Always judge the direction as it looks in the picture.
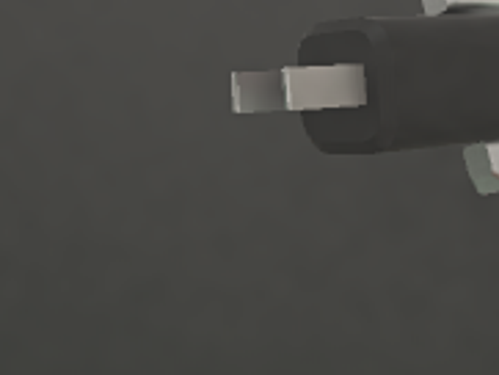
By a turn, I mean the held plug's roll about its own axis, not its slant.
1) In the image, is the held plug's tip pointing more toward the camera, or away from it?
Toward
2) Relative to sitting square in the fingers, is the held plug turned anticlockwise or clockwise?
Clockwise
